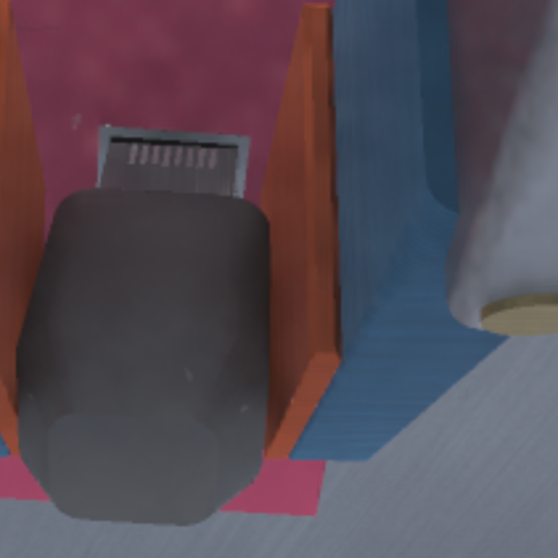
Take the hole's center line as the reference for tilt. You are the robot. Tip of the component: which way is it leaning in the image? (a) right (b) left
a

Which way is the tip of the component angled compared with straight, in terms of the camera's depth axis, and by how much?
Away from the camera, 2°

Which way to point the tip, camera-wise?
Toward the camera.

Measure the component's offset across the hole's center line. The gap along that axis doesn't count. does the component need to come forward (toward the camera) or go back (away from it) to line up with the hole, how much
back, 2.5 mm

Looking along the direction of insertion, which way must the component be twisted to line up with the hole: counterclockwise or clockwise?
clockwise

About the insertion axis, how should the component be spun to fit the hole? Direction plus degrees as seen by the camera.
CW 3°

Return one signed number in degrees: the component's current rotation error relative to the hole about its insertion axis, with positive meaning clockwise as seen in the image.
-3
